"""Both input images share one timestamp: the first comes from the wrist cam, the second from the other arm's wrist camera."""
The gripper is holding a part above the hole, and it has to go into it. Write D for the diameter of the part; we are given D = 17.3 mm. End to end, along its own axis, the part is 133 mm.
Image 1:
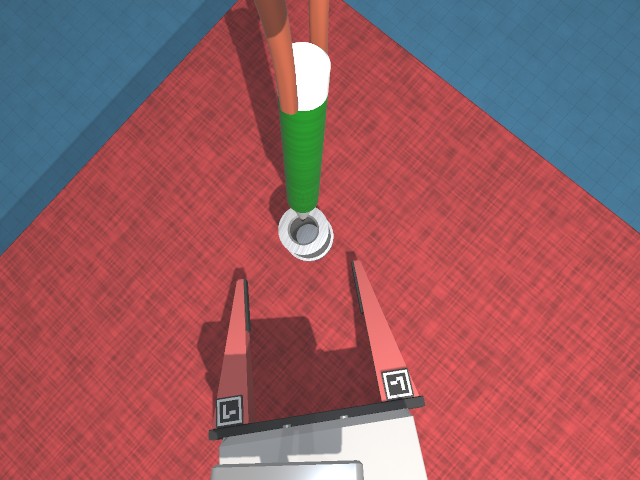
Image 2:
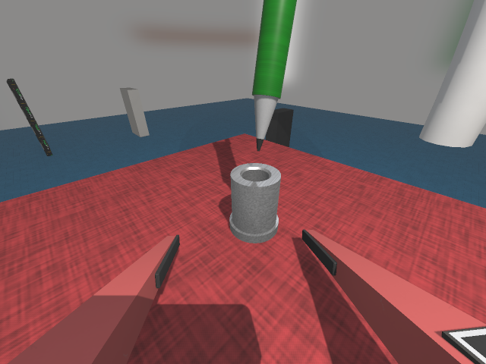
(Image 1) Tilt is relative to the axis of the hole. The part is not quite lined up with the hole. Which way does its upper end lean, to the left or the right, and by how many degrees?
To the right, 6°
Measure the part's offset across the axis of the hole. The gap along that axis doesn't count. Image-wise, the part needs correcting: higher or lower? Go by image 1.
Lower
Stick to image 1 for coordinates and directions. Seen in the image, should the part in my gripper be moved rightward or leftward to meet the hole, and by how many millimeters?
Leftward, 1.1 mm
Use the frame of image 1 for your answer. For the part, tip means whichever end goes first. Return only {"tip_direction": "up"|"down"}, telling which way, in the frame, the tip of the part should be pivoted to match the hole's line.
{"tip_direction": "up"}
